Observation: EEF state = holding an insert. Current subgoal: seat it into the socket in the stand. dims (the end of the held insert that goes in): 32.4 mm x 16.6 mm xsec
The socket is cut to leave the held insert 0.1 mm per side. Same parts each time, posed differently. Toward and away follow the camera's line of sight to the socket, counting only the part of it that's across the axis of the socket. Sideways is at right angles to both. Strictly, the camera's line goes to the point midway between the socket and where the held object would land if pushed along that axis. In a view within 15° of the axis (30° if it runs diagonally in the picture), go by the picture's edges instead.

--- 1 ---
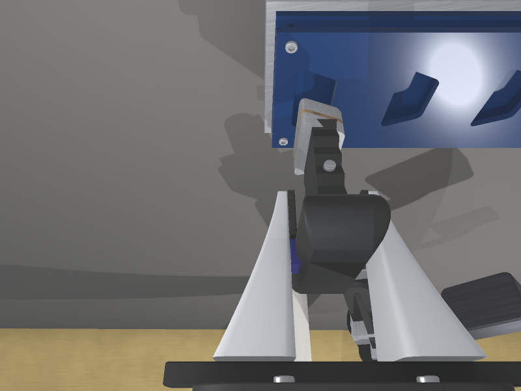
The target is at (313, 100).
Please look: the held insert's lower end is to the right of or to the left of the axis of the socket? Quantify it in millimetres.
0.0 mm
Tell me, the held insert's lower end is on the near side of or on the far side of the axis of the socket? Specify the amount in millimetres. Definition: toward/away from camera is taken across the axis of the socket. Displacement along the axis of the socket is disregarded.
0.0 mm
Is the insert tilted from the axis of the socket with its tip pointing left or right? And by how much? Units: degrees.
0°
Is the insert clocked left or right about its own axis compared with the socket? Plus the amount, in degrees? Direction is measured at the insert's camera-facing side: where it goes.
0°
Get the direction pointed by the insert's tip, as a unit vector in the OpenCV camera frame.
[0.00, -0.86, 0.51]

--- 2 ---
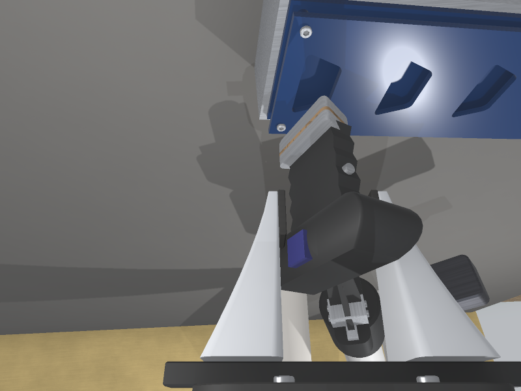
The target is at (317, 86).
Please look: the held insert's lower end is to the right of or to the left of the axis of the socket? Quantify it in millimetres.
left, 4.0 mm
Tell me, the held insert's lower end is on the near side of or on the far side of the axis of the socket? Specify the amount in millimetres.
near side, 2.0 mm
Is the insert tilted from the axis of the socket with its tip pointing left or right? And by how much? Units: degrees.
right, 4°
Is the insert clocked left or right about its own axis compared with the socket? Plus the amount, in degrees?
right, 21°
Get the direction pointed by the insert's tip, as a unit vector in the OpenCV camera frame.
[0.00, -0.86, 0.51]

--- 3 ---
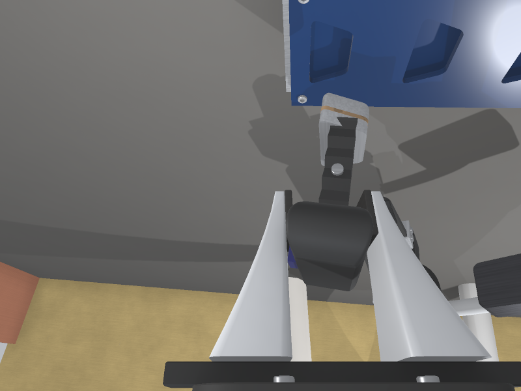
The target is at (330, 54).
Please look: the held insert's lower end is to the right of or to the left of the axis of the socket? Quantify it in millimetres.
right, 6.0 mm
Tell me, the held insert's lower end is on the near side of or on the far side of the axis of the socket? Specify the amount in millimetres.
far side, 4.5 mm
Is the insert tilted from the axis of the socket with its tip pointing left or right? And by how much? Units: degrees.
right, 6°
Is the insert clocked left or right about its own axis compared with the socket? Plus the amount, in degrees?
left, 4°
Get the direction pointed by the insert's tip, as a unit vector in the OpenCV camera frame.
[0.19, -0.91, 0.37]

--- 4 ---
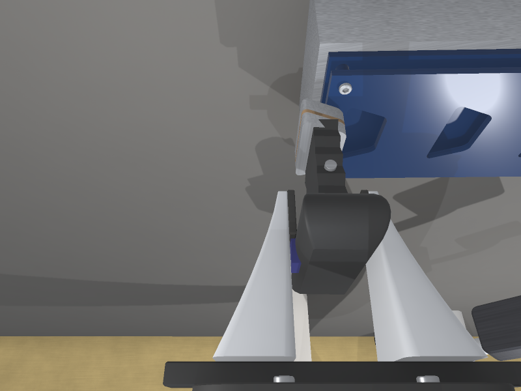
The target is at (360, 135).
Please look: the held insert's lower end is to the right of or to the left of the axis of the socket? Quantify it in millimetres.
left, 16.5 mm
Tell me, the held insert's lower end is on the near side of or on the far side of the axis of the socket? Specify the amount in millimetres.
near side, 10.9 mm
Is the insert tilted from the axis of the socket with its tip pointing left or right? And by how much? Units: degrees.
right, 1°
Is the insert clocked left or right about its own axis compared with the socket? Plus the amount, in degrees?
right, 1°
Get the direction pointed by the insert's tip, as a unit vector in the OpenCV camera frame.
[0.01, -0.85, 0.52]

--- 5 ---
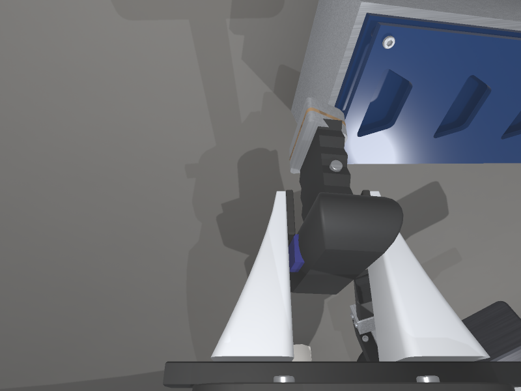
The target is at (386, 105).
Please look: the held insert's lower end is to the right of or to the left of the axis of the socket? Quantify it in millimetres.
left, 27.3 mm
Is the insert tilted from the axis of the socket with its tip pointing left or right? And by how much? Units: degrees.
right, 18°
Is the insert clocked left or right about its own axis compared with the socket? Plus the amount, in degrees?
left, 3°
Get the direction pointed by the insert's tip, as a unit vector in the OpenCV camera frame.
[0.00, -0.86, 0.51]

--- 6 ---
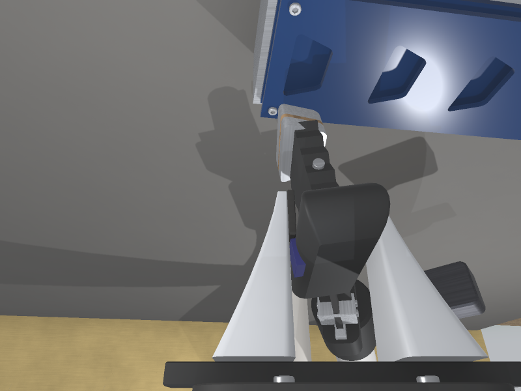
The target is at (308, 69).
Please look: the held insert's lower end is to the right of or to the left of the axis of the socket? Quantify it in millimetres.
left, 7.0 mm
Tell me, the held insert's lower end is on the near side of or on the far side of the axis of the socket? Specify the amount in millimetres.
far side, 5.7 mm
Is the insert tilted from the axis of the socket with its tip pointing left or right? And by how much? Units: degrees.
left, 9°
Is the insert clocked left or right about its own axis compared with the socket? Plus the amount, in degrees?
left, 7°
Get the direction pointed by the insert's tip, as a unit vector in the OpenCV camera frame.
[-0.15, -0.81, 0.57]

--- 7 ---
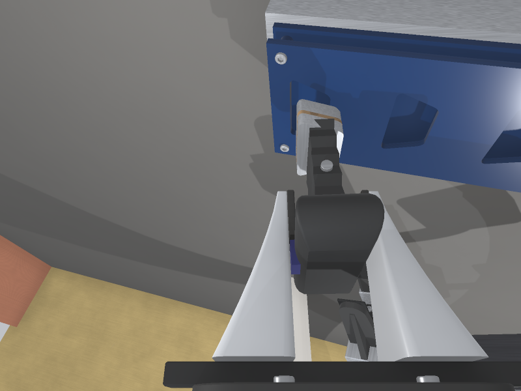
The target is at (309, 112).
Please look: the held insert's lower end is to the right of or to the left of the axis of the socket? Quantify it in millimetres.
right, 4.4 mm
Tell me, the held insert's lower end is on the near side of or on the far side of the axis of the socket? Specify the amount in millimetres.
near side, 4.3 mm
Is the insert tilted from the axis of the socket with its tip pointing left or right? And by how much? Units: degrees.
left, 15°
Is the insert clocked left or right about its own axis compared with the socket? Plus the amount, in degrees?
right, 1°
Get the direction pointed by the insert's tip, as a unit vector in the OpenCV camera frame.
[0.00, -0.86, 0.51]

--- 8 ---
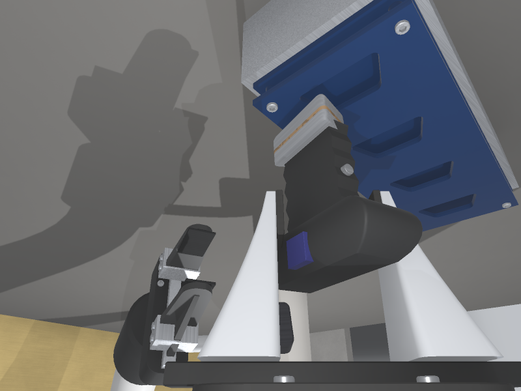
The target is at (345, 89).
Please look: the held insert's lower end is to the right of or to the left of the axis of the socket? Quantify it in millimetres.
left, 15.0 mm
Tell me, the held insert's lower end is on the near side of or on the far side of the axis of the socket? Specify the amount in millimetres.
far side, 9.4 mm
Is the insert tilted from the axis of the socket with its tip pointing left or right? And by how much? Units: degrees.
left, 1°
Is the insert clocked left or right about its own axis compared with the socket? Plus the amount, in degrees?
left, 18°
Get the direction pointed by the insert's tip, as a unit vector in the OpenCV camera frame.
[-0.03, -0.88, 0.47]
